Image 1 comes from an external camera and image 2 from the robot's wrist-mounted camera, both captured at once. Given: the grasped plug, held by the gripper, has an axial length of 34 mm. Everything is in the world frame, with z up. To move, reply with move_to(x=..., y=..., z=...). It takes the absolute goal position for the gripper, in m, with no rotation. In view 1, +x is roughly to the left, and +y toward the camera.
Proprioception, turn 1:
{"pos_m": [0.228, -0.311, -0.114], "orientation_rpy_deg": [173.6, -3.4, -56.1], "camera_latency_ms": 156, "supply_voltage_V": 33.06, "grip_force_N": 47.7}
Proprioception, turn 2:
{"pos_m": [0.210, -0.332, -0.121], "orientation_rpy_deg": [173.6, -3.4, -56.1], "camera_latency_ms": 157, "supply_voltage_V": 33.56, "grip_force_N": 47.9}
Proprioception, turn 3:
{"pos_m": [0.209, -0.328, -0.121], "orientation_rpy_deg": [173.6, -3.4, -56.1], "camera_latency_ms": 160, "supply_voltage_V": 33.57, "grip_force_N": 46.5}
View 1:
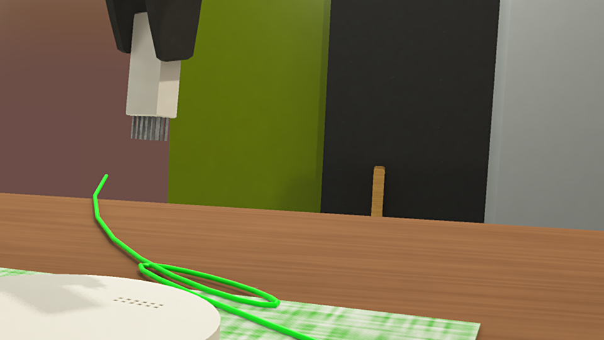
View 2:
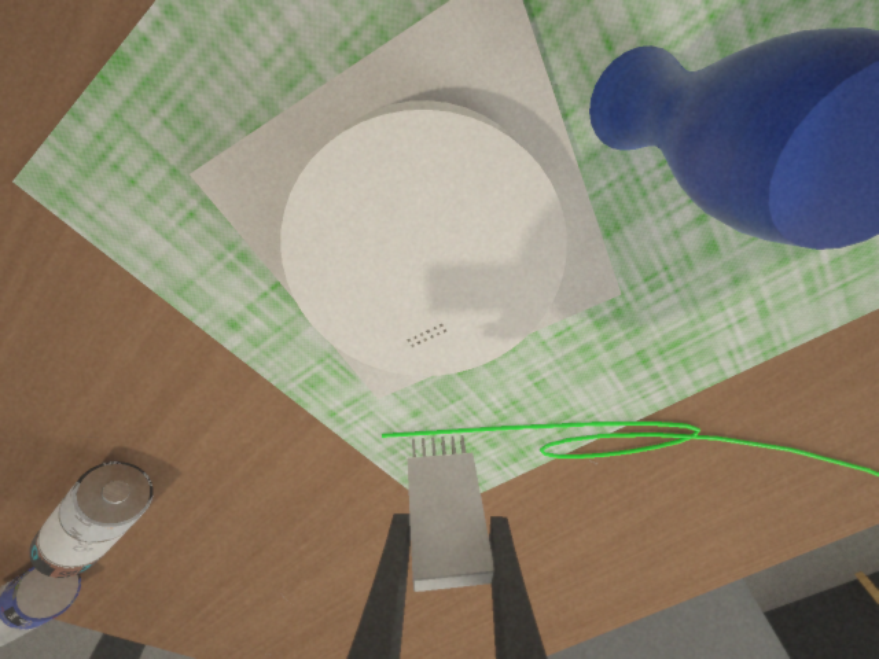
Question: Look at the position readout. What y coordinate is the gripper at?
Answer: -0.328

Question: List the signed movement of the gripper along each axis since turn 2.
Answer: [-0.001, 0.004, 0.000]

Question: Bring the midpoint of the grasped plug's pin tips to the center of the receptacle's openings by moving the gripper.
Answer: move_to(x=0.210, y=-0.324, z=-0.165)
